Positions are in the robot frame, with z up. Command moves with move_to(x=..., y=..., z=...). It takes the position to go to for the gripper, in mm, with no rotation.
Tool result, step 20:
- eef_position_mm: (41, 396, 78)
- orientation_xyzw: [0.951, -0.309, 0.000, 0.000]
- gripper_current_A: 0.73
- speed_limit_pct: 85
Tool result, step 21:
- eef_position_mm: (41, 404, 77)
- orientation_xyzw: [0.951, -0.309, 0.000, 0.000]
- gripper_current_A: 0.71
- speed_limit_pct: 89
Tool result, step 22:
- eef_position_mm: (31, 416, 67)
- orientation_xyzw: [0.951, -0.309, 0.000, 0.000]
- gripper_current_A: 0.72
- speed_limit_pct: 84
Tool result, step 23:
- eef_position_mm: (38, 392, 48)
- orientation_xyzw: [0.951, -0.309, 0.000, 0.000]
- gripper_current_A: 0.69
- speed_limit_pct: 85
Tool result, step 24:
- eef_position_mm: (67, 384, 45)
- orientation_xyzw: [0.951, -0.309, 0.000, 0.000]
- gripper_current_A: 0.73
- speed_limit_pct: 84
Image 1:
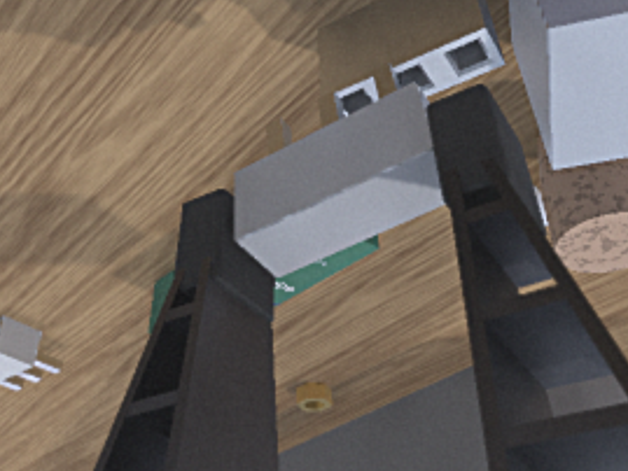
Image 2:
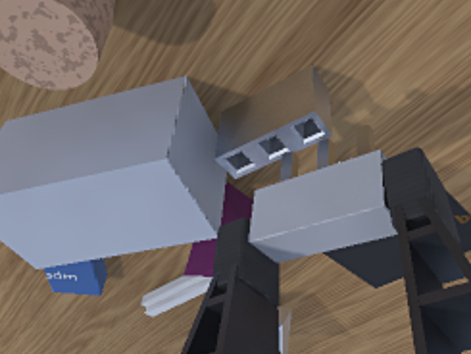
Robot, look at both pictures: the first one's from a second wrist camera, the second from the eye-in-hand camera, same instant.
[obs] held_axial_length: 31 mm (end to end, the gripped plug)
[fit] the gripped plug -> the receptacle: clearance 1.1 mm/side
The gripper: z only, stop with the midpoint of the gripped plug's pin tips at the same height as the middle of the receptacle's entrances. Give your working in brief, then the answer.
Now at (67, 384, 45)
Move by (0, 0, -2)
x: 67 + 0 = 67
y: 384 + 0 = 384
z: 45 - 2 = 43
So: move_to(x=67, y=384, z=43)

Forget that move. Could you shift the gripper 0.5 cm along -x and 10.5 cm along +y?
move_to(x=62, y=489, z=45)
